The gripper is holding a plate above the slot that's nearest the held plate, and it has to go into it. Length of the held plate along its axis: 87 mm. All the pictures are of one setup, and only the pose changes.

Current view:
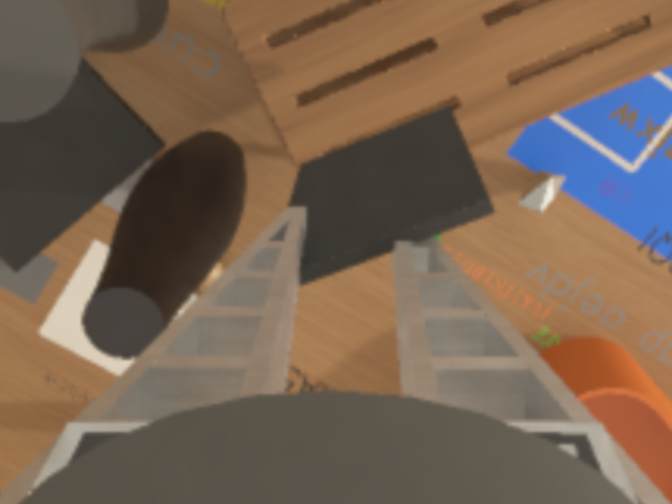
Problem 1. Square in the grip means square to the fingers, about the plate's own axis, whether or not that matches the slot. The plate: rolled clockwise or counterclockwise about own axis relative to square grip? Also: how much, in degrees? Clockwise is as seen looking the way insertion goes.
23° counterclockwise

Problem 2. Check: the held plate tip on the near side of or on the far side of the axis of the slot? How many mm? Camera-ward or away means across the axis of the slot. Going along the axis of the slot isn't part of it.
5 mm to the near side
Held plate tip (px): (376, 139)
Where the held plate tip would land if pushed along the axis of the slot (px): (375, 117)

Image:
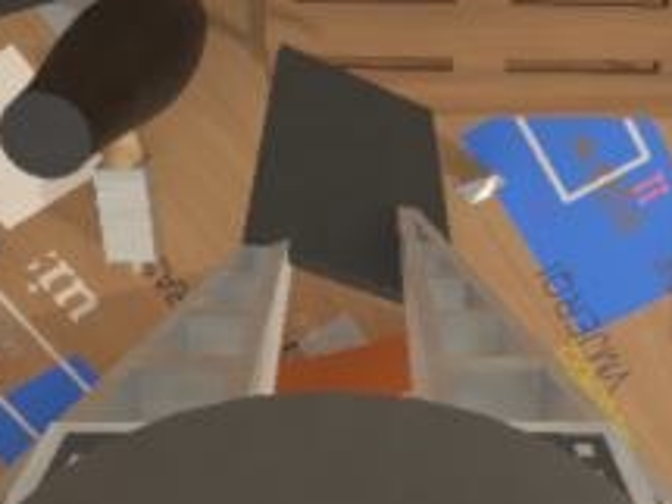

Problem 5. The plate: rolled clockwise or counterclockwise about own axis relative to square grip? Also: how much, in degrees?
26° clockwise

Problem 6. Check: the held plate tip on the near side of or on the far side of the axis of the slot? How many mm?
0 mm
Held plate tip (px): (356, 81)
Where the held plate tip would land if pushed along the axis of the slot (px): (357, 63)
